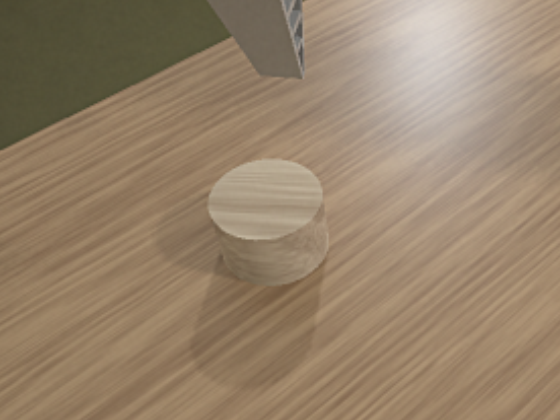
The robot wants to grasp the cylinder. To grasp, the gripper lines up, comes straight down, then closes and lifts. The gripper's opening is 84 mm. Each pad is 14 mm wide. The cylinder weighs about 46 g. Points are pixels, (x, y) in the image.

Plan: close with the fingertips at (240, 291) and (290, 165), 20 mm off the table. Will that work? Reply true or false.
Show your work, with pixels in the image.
Way in: clear.
The fingers overlap it by 14 mm from their tips.
Width at the pads: 52 mm
Once gripped, the pads press on it head-on.
Weight: about 46 g
Center of mass: (271, 221), 1 mm horizontally from the middle of where it's gripped
The pads can hold that.
Answer: true
